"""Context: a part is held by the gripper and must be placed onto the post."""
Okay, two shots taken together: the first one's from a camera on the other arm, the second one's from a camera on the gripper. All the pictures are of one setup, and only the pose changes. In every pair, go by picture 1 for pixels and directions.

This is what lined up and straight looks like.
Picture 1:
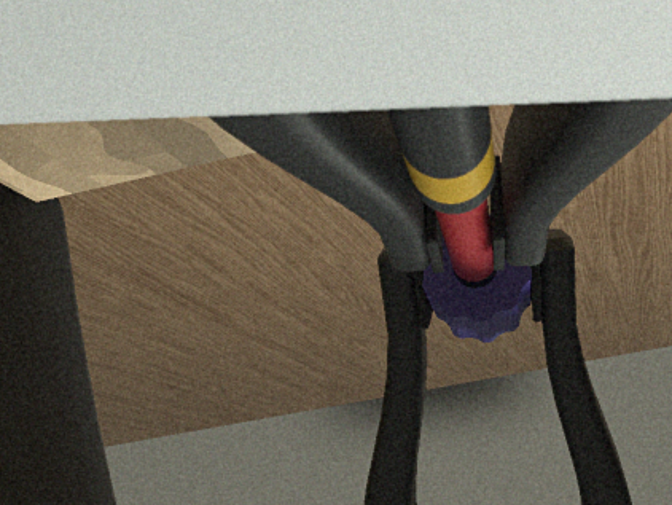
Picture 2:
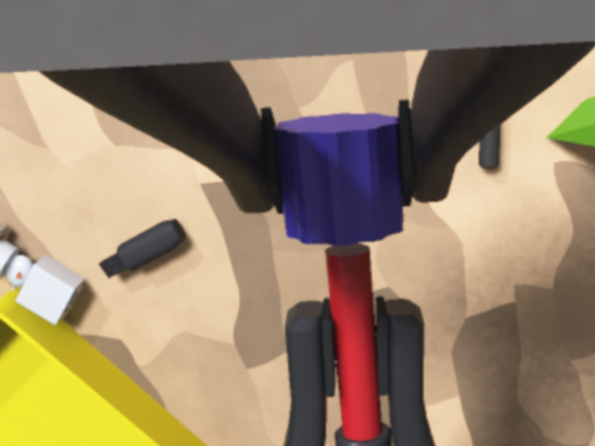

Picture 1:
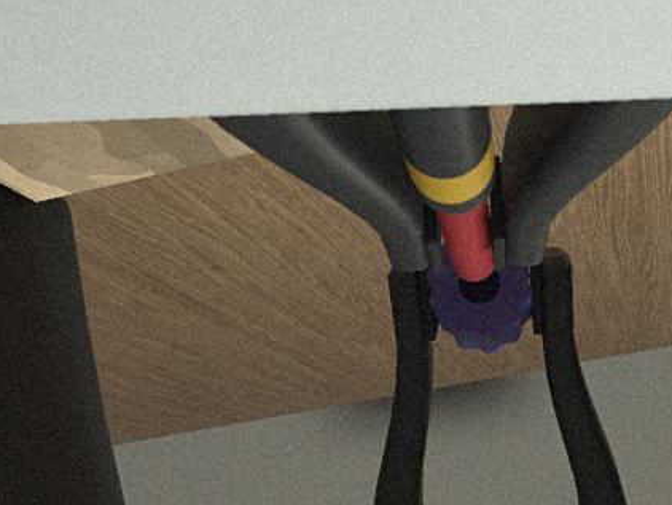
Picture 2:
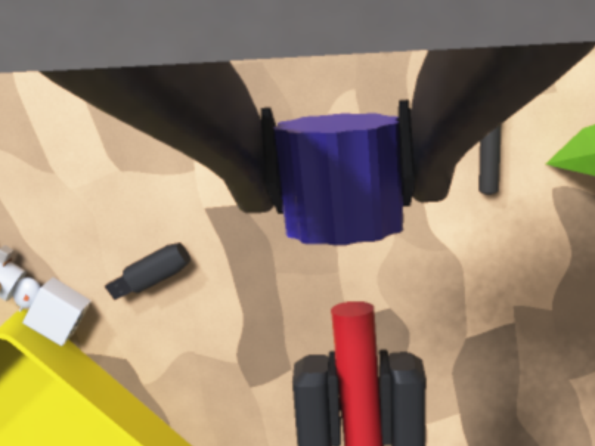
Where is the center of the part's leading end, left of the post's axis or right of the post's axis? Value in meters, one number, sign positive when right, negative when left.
0.0000
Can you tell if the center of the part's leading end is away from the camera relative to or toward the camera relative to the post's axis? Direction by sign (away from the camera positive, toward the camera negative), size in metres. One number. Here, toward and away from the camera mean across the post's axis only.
0.0000
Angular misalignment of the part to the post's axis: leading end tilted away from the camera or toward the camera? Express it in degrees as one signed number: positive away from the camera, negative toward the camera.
0

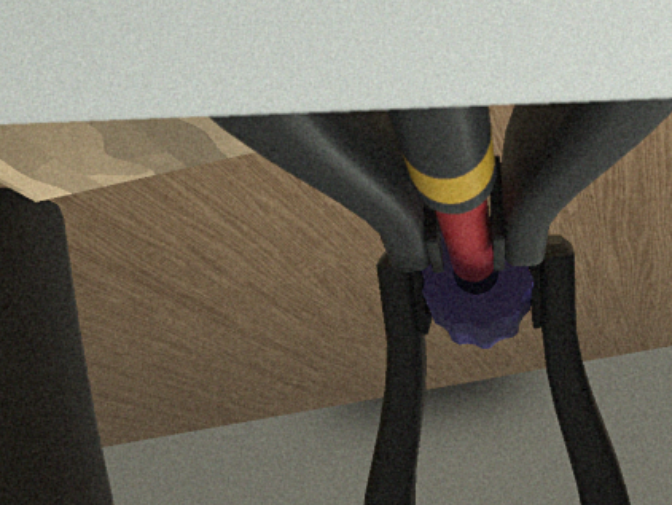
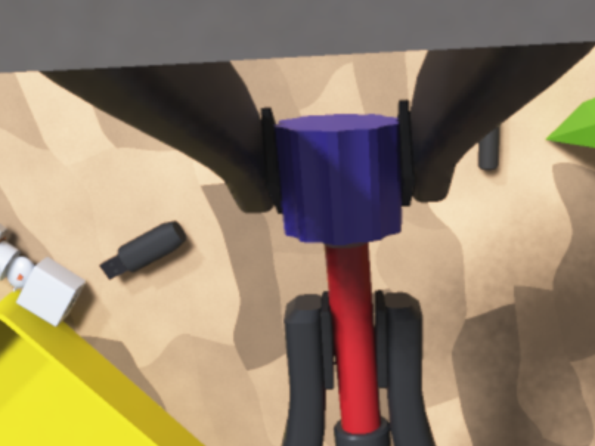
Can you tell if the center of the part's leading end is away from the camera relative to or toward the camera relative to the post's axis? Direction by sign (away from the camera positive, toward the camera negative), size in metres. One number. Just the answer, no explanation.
-0.0016
